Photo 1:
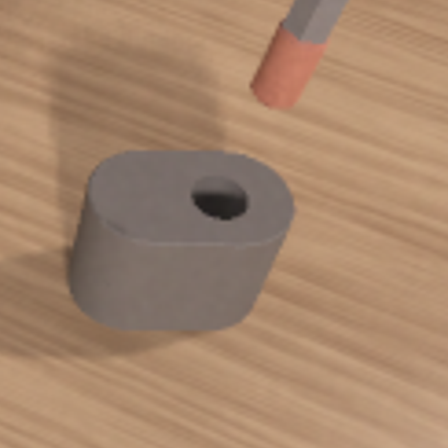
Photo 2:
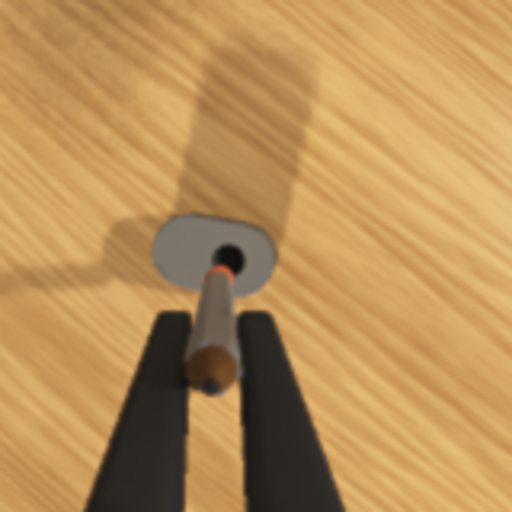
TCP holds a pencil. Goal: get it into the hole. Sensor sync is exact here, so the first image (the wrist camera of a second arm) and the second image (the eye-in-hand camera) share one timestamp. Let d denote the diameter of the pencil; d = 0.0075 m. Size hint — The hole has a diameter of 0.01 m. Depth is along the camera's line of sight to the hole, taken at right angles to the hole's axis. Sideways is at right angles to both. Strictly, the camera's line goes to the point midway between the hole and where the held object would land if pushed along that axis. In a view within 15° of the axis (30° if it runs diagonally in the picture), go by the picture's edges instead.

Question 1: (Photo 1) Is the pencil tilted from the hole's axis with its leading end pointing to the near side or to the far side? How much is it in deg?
near side, 3.4°

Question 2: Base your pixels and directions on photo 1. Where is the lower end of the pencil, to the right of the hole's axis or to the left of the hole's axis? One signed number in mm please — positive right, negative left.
2.0

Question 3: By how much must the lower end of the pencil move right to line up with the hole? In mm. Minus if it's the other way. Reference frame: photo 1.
-2.0

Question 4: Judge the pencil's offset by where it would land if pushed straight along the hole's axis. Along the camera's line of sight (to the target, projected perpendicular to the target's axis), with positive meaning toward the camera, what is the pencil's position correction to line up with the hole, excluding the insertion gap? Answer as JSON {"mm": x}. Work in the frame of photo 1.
{"mm": -2.3}

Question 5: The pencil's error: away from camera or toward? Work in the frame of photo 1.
Toward the camera.
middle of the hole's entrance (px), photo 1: (219, 197)
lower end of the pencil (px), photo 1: (271, 96)
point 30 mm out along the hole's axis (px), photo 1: (267, 69)
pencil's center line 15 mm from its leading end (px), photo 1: (311, 19)
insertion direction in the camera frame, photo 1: [-0.06, 0.62, 0.78]
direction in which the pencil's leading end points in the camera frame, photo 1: [-0.16, 0.63, 0.76]
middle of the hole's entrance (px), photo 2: (228, 261)
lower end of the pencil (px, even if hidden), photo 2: (219, 279)
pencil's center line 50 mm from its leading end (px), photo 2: (217, 302)
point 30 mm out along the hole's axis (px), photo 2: (216, 269)
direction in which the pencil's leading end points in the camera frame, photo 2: [0.00, 0.14, 0.99]
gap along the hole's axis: 27.2 mm
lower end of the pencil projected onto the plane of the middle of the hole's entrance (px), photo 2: (229, 271)
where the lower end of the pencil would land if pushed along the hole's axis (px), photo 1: (227, 210)

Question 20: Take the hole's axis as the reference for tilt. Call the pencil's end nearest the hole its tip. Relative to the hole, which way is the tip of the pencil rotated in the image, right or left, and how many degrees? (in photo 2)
Left, 5.9 degrees

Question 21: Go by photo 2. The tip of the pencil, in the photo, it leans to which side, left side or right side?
left
